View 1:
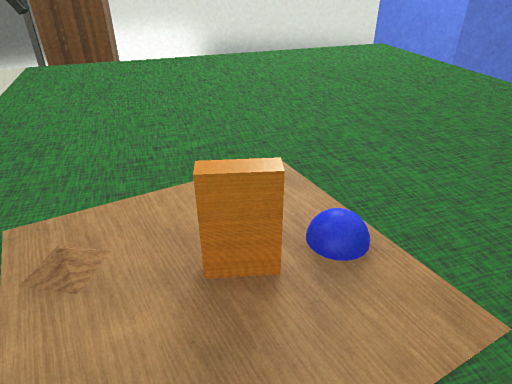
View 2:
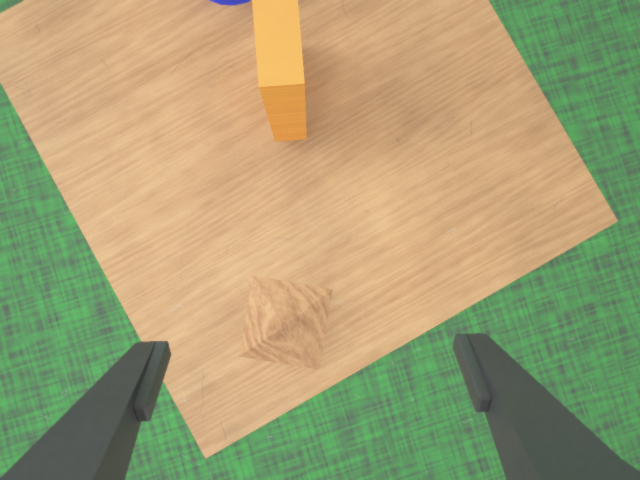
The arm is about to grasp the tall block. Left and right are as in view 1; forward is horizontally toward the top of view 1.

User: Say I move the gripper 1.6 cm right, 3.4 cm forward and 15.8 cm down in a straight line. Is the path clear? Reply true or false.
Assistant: true
